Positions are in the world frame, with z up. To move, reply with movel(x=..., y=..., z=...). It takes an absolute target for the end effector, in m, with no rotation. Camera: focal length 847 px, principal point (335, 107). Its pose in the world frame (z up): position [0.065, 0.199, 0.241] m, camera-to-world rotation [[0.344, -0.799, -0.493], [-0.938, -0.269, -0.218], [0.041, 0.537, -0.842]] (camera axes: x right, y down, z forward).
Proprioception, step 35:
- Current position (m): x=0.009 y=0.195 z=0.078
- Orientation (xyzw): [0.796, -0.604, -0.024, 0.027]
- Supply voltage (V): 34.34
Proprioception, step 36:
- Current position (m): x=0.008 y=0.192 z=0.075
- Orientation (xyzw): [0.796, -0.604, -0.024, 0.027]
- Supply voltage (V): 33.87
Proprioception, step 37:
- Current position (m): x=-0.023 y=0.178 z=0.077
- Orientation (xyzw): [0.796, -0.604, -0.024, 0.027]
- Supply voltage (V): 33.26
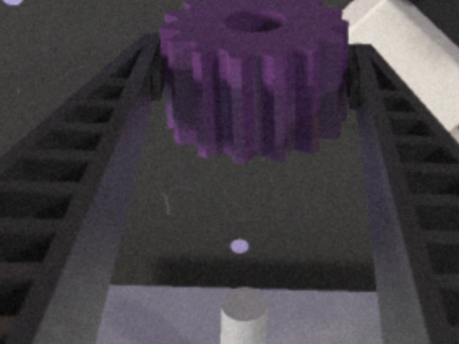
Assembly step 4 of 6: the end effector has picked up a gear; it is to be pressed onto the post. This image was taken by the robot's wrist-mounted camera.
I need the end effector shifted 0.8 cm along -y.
movel(x=-0.023, y=0.170, z=0.077)
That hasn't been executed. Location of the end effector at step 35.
x=0.009 y=0.195 z=0.078
